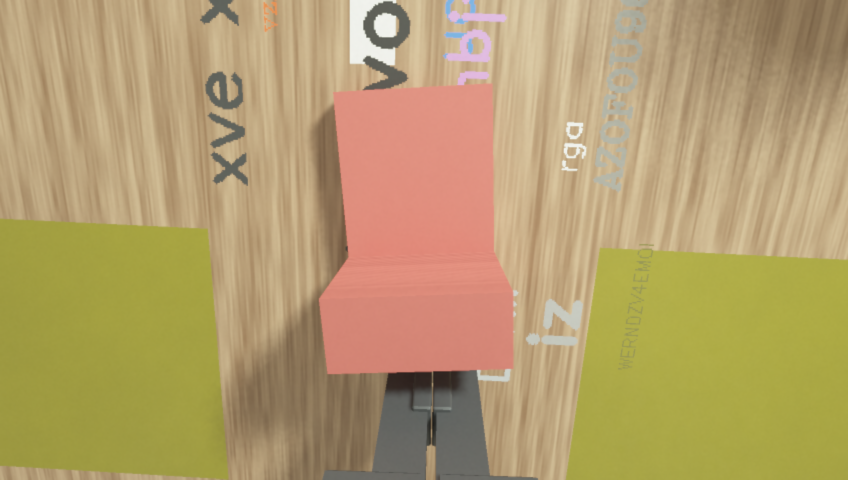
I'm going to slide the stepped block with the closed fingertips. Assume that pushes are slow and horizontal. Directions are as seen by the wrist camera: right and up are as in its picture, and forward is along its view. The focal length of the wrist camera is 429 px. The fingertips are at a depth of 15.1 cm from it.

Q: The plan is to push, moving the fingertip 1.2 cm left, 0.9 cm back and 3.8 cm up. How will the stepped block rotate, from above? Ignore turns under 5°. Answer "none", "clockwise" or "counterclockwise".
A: clockwise
